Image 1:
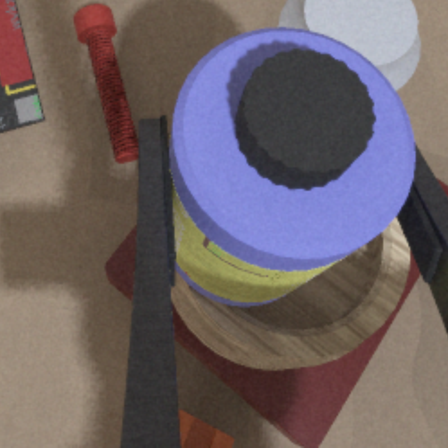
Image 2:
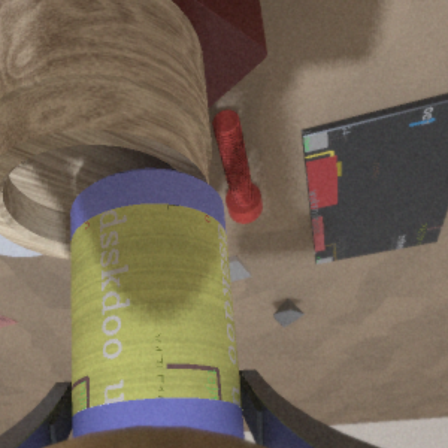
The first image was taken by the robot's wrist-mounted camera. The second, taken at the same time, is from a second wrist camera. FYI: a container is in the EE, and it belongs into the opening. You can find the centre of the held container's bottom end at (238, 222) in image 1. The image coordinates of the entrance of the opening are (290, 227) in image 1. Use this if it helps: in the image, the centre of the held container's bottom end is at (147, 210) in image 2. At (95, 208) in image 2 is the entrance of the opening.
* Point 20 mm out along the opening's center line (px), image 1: (304, 212)
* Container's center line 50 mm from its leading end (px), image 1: (266, 177)
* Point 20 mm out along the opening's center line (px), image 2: (97, 265)
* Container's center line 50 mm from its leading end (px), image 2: (154, 359)
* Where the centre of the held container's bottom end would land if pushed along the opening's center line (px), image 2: (146, 207)
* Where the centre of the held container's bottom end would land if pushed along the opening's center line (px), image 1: (237, 223)
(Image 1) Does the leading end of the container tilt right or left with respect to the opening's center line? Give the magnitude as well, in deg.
Left, 1°
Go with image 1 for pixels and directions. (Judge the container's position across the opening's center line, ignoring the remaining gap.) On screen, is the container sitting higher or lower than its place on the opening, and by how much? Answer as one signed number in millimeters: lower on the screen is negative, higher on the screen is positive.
+1 mm
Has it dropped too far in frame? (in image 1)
No
